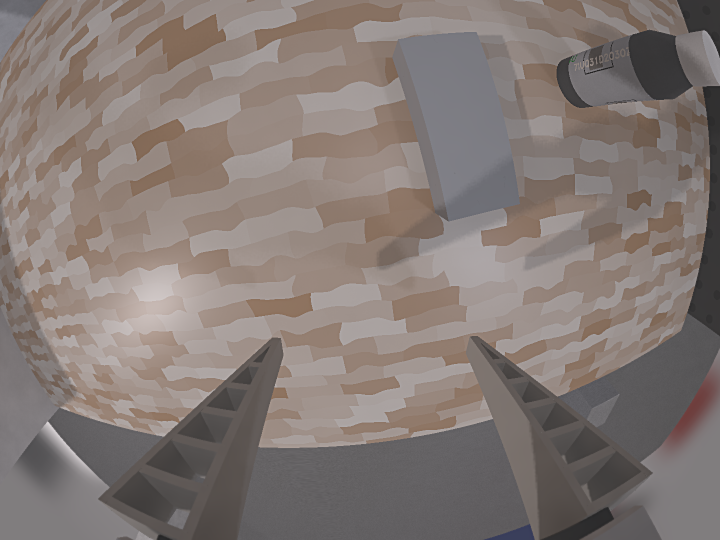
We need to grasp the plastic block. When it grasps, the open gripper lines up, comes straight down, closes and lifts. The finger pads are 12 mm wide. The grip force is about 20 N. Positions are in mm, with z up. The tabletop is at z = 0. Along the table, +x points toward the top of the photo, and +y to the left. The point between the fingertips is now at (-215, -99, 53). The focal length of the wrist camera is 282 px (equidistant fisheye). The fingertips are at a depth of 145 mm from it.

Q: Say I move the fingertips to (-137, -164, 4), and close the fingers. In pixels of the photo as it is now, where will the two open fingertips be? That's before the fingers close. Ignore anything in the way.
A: (397, 189) and (539, 201)

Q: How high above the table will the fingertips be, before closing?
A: 4 mm

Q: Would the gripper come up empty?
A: No.

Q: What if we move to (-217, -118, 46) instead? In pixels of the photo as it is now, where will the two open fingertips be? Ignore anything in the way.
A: (319, 343) and (492, 338)

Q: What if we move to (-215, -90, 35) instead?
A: (275, 328) and (445, 328)

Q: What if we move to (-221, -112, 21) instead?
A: (314, 325) and (468, 323)

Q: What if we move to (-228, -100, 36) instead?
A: (293, 348) and (457, 346)
